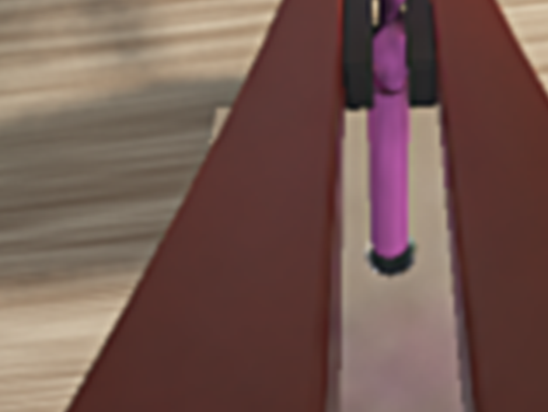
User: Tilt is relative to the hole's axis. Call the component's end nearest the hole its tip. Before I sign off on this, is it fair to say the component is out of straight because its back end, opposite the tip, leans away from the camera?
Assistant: No
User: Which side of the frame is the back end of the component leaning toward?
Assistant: Right
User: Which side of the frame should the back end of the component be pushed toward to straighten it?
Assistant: Left
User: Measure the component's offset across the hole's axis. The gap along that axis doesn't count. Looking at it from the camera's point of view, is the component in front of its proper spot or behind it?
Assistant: front
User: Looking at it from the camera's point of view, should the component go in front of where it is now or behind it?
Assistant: behind
